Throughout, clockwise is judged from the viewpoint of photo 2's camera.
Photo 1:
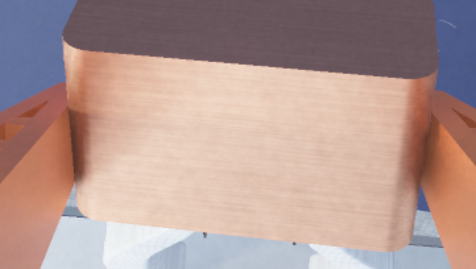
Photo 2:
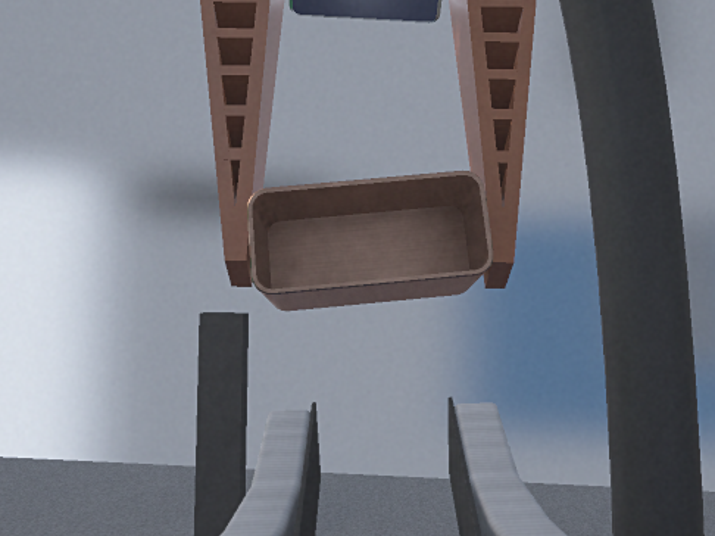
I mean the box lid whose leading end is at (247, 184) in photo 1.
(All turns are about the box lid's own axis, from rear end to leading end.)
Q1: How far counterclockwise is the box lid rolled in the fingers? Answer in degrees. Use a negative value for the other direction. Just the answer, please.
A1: 6
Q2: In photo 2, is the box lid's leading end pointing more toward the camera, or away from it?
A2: Toward
